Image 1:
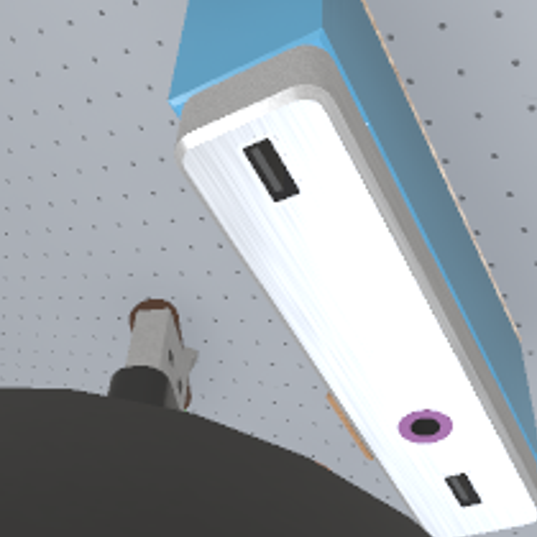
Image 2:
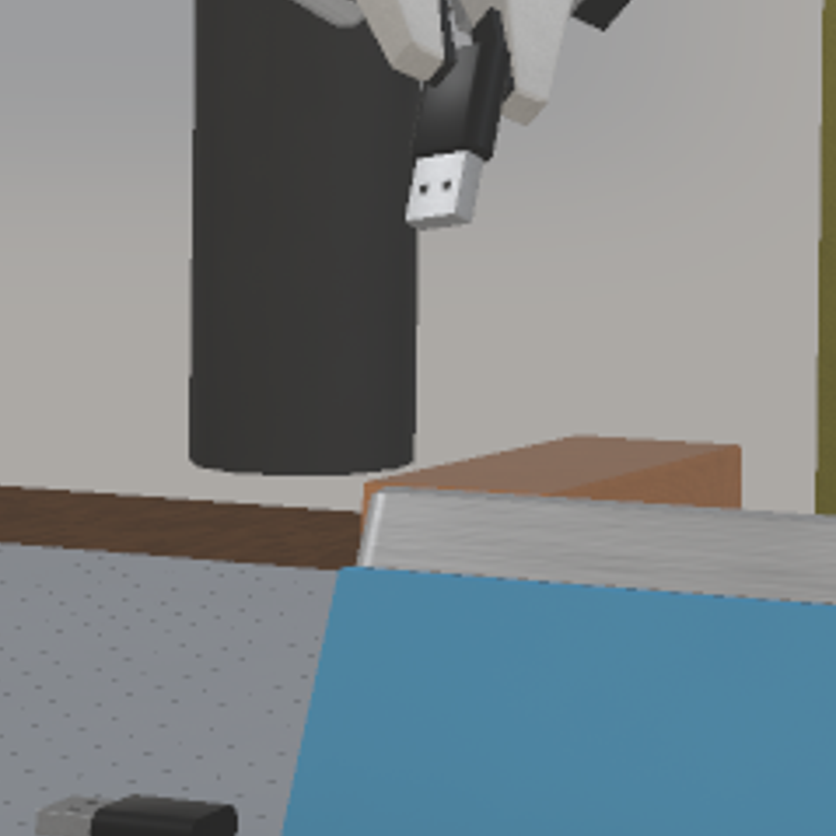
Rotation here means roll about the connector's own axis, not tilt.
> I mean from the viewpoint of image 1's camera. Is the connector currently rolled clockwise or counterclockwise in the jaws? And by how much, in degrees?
counterclockwise, 16°
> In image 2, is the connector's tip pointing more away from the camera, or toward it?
toward
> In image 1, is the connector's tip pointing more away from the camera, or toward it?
away
